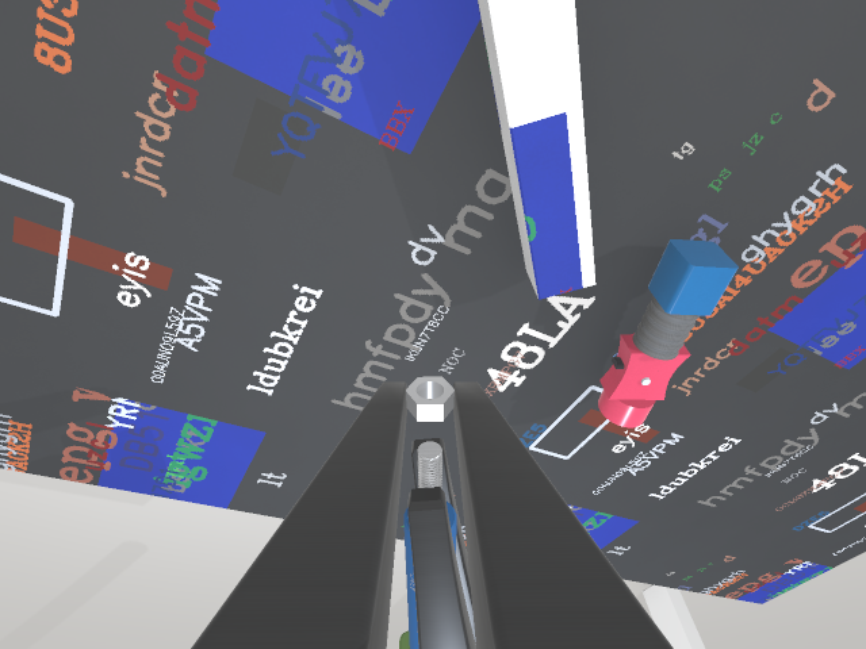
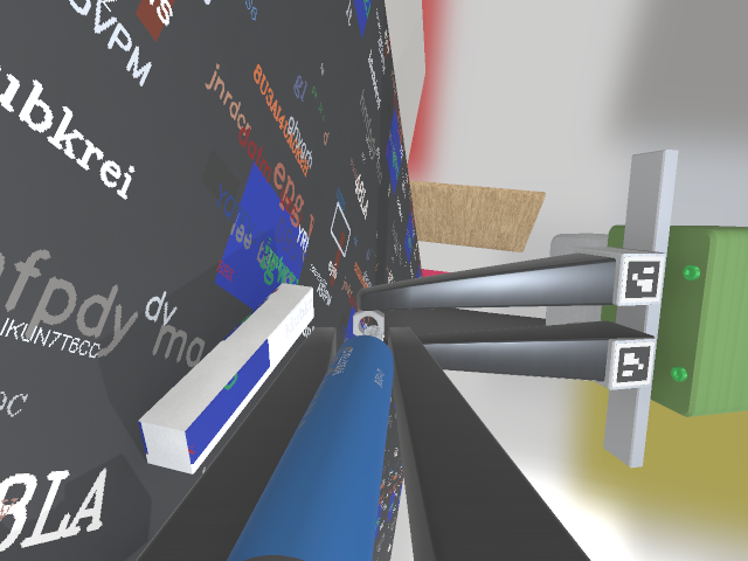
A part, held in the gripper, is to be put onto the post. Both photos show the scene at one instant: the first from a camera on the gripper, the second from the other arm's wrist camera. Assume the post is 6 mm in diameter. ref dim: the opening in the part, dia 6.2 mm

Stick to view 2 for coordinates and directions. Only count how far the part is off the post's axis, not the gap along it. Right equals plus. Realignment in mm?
2.5 mm

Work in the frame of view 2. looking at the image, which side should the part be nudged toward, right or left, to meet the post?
right

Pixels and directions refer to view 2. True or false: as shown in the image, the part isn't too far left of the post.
False

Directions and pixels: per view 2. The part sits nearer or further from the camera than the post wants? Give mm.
Further, 0.9 mm.
